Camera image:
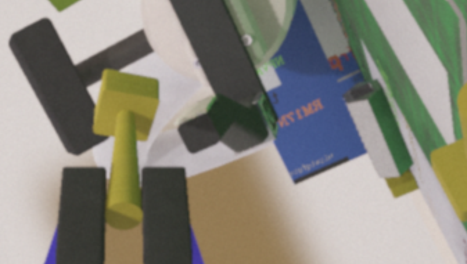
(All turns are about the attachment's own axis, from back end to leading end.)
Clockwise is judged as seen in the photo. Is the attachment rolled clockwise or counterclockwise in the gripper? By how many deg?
clockwise, 12°
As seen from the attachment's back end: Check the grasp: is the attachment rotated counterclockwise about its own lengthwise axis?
no
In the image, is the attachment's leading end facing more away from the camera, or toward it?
away
